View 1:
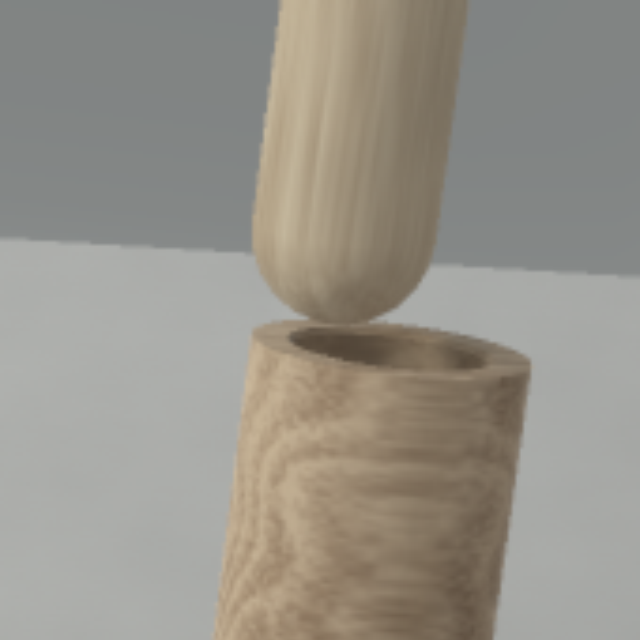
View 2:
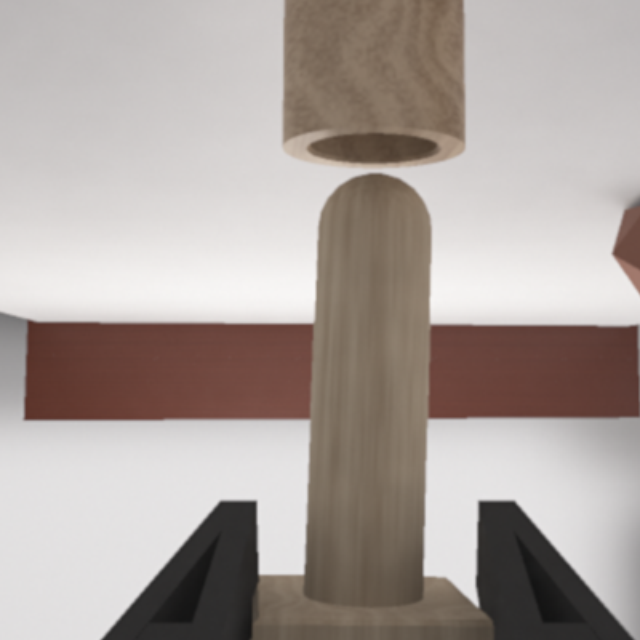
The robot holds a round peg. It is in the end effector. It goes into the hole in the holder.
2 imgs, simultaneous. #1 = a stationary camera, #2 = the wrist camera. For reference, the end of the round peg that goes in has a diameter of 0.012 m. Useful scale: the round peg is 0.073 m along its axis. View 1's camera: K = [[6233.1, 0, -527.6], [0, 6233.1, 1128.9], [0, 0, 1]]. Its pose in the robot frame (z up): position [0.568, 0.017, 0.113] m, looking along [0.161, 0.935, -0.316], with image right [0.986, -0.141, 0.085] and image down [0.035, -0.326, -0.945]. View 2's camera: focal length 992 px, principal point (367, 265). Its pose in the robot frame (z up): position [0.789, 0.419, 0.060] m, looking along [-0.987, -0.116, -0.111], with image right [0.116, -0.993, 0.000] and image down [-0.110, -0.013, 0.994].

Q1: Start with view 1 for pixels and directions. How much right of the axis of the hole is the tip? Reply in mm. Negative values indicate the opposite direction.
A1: -4
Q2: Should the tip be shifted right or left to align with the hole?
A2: Right
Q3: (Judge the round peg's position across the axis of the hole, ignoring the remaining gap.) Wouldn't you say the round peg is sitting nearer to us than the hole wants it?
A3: Yes
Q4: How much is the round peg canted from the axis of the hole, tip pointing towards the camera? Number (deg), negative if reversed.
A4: 2
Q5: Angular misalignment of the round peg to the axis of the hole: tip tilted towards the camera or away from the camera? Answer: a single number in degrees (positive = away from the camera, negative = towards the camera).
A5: -2
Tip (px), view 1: (332, 321)
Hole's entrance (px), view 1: (391, 348)
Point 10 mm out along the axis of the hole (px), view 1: (411, 197)
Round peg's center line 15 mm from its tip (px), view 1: (362, 91)
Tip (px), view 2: (376, 175)
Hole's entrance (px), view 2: (374, 149)
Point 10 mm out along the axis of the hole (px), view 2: (374, 248)
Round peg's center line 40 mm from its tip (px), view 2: (364, 567)
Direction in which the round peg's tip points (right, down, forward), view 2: [0.03, -0.99, 0.13]
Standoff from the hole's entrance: 2 mm
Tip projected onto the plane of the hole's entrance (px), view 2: (376, 159)
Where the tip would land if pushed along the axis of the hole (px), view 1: (328, 347)
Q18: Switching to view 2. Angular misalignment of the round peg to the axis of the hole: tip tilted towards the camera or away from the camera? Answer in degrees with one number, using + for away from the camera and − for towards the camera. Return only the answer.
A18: 1
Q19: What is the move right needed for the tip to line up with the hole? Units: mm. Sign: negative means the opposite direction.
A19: 0
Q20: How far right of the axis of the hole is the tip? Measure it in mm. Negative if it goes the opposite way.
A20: 0
